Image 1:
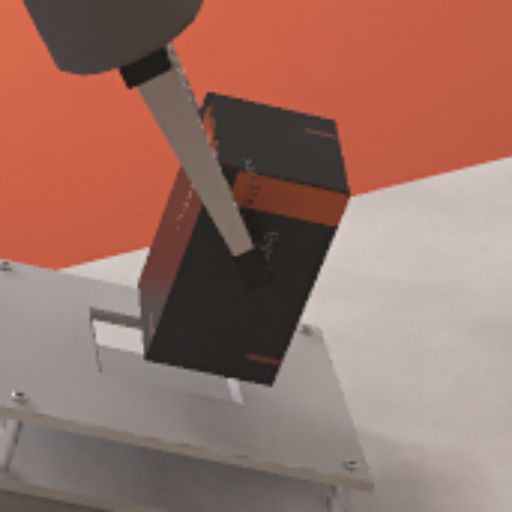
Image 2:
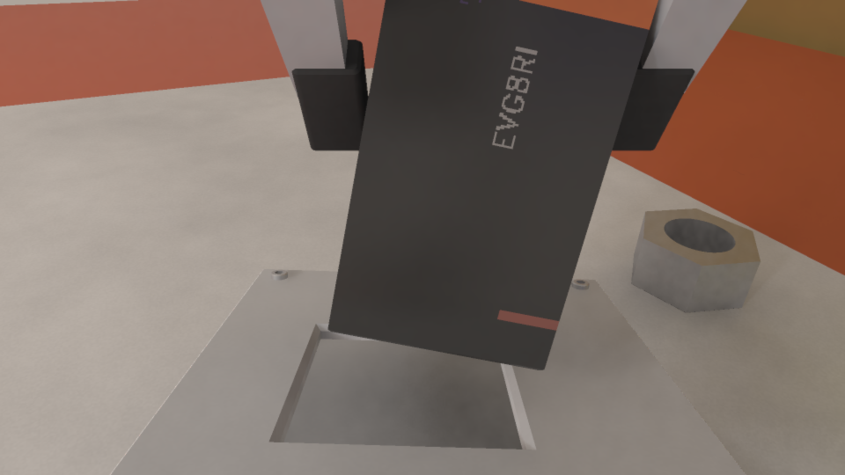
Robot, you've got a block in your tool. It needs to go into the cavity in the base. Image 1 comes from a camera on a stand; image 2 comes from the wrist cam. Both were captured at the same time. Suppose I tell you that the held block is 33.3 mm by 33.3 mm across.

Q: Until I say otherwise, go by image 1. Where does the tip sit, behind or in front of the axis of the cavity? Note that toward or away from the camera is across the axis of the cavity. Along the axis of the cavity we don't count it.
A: In front
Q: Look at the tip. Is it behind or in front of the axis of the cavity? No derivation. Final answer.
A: In front
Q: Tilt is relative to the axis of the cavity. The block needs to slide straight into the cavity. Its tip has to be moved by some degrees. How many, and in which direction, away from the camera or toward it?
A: 10 degrees, toward the camera.
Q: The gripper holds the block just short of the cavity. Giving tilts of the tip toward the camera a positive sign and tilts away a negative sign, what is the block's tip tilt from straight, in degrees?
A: -10°
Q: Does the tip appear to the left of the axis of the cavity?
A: No
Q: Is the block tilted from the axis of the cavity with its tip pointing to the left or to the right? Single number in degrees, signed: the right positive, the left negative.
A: -2
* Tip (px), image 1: [203, 335]
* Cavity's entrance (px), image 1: [164, 354]
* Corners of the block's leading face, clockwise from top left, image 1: [139, 285], [258, 310], [269, 386], [145, 360]
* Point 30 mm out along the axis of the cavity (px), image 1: [197, 251]
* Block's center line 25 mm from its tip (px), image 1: [233, 257]
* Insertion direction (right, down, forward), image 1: [-0.26, 0.86, 0.43]
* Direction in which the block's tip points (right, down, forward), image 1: [-0.27, 0.77, 0.58]
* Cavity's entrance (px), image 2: [406, 375]
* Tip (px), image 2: [434, 306]
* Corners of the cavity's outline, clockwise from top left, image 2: [320, 325], [496, 331], [527, 444], [278, 437]
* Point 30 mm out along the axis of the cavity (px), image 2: [411, 205]
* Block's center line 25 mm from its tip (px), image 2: [466, 171]
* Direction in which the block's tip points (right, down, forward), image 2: [-0.20, 0.93, 0.30]
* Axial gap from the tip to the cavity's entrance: 10 mm
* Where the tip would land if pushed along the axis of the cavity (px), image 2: [432, 355]
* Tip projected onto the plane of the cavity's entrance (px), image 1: [192, 368]
